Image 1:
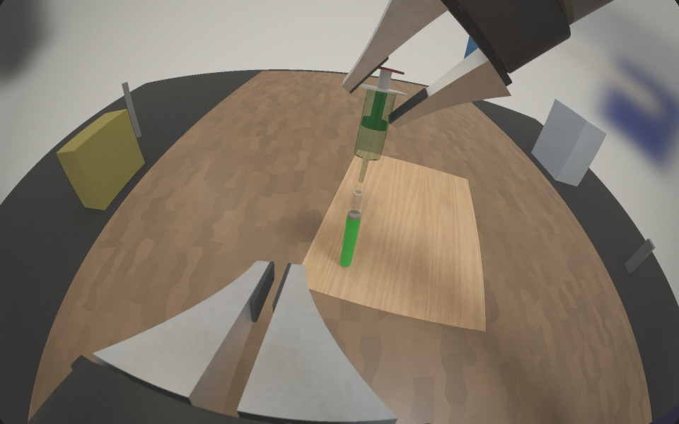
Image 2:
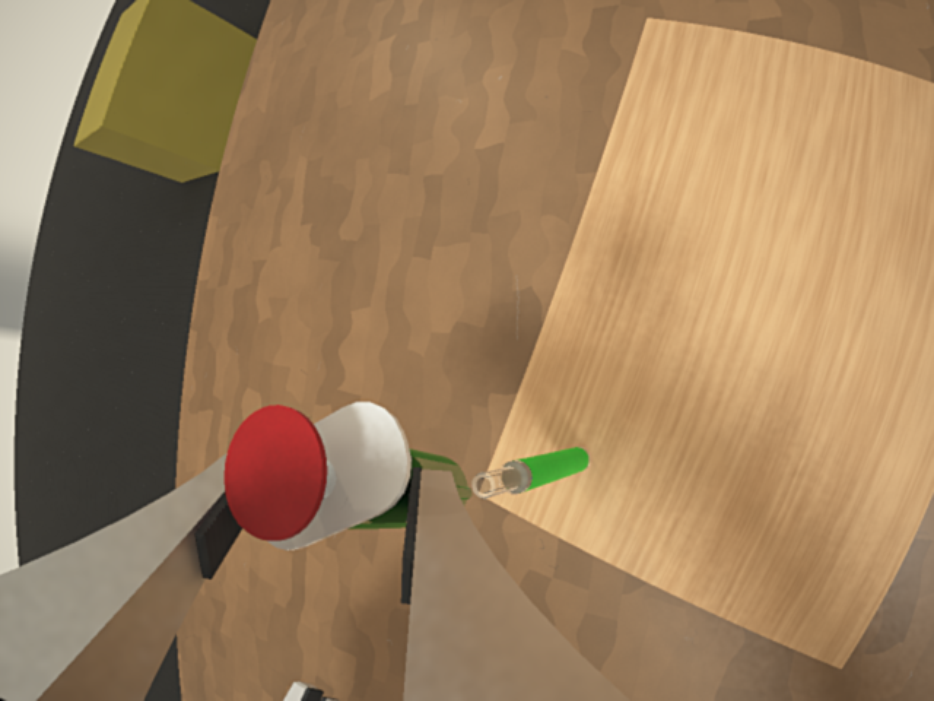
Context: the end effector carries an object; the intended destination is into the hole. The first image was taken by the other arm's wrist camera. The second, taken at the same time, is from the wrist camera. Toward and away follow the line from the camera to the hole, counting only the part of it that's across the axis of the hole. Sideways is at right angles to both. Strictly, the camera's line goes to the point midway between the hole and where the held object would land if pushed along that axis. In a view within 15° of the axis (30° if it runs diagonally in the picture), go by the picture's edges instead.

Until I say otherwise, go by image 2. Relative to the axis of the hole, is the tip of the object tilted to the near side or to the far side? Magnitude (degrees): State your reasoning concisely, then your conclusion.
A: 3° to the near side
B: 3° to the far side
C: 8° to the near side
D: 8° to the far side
If it were straight, the object would be seen about 31° from end-on
It's seen about 23° from end-on
Its back end leans 31 - 23 = 8° to the near side, so its tip points to the far side
=> D

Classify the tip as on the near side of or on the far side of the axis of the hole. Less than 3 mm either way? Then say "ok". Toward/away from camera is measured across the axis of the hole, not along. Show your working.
Image 2: tip at [466, 493], hole at [483, 485]
Image 1: tip at [360, 181], hole at [358, 191]
Let g be the gap along the axis, d the offset away from image 2's camera, and s the offset downward in image 2
s ≈ 1.0 mm
In image 2 it looks 6.0 mm out along the axis: 0.48 g + 0.88 d - 0.01 s = 6.0
In image 1 it looks 8.5 mm out along the axis: 0.78 g - 0.34 d - 0.52 s = 8.5
Solving: g = 11.7 mm, d = 0.4 mm
=> ok

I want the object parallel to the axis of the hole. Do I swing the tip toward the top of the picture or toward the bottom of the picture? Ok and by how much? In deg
up, 8°
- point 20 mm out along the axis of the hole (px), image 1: [362, 172]
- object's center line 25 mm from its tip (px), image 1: [367, 153]
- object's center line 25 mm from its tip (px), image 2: [431, 490]
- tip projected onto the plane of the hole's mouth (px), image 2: [483, 488]
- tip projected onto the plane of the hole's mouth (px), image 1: [358, 192]
